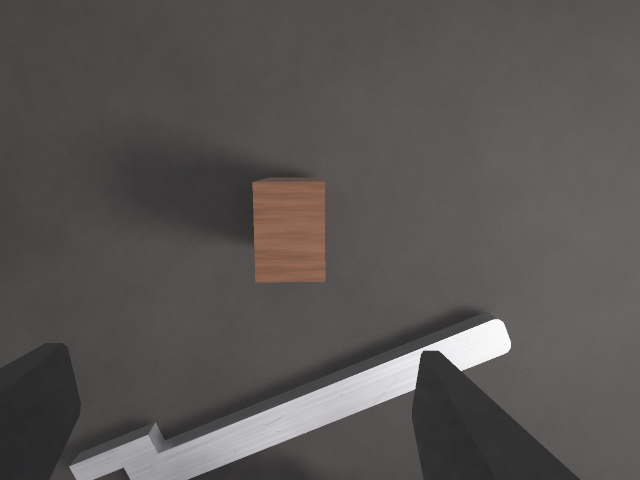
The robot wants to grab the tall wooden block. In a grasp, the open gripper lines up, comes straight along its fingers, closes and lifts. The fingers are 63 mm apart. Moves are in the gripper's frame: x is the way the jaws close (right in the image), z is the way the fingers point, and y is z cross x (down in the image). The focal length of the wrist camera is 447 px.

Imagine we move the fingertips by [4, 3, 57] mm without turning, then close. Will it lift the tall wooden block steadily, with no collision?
No.
